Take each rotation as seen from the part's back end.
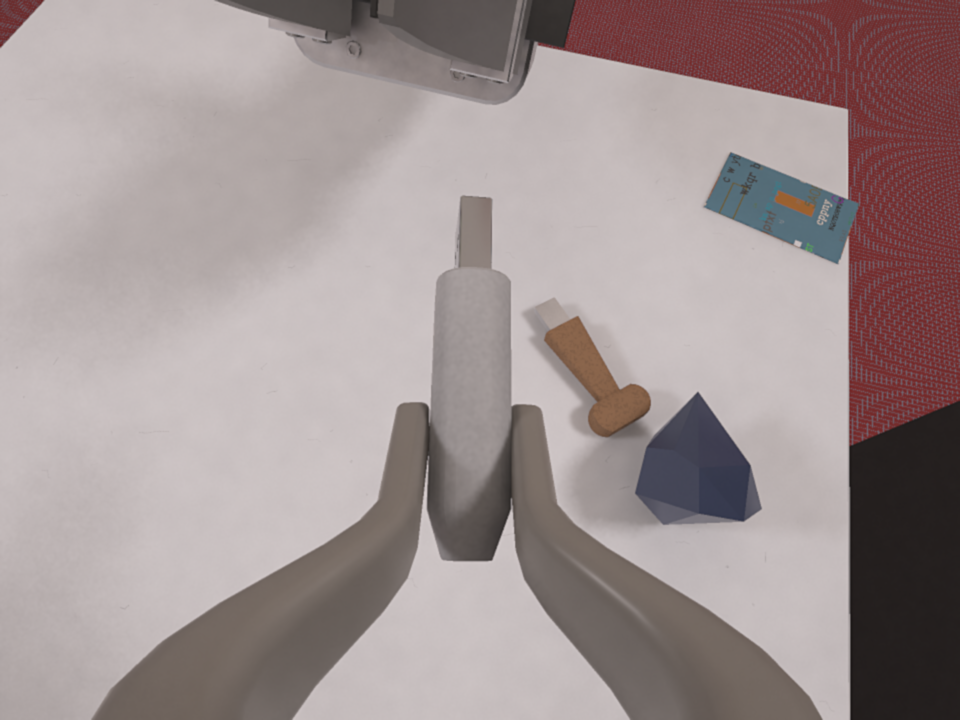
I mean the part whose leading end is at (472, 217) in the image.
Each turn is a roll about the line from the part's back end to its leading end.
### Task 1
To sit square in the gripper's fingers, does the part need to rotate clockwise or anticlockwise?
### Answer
Anticlockwise
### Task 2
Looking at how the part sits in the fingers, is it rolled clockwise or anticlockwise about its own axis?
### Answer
Clockwise
